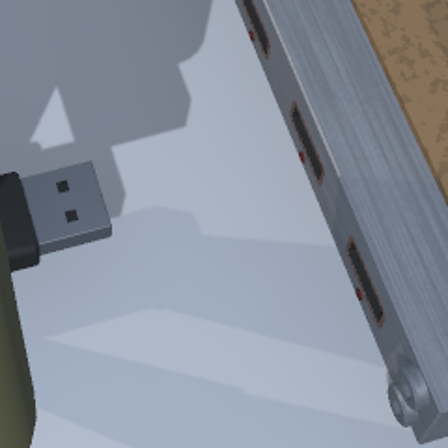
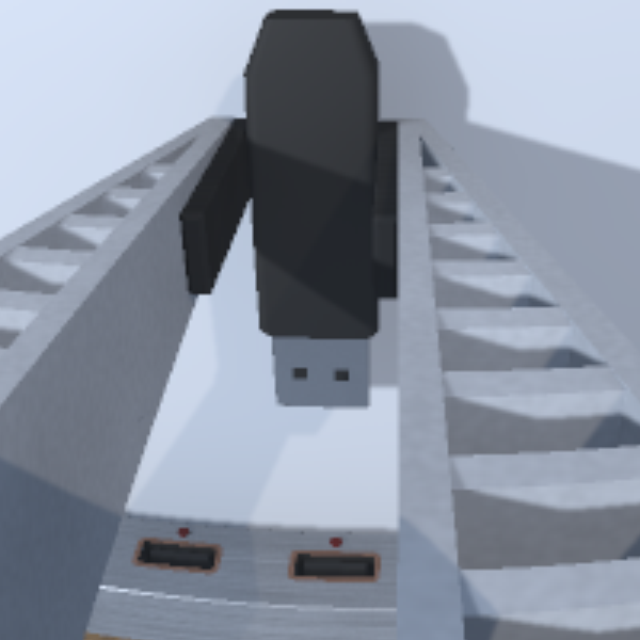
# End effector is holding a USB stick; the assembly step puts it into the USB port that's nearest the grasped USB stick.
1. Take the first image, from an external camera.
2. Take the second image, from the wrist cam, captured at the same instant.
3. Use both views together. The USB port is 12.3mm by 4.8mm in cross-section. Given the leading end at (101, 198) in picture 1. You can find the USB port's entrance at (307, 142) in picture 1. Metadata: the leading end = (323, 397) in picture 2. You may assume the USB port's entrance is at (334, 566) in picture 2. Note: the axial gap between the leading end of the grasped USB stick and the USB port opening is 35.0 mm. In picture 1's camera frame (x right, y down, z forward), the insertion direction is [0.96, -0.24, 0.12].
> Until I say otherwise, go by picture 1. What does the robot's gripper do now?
It's lined up and straight, so slide it straight in.
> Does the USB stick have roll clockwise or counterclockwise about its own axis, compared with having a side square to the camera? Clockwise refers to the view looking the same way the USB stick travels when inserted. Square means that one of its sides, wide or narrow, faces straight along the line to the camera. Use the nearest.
counterclockwise
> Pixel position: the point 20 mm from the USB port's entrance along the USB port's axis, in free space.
(190, 174)
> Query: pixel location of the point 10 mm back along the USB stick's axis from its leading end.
(41, 213)
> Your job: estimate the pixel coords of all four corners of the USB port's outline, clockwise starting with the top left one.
(295, 104), (322, 169), (318, 182), (292, 118)
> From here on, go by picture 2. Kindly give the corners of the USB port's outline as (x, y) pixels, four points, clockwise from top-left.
(296, 553), (374, 556), (373, 578), (293, 575)
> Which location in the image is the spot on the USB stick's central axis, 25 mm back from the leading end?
(317, 232)
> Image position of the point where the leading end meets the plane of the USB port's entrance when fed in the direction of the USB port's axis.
(334, 566)
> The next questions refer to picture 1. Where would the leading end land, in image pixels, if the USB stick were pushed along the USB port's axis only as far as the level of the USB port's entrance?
(307, 143)
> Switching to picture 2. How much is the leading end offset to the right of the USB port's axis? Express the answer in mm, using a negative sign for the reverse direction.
0.0
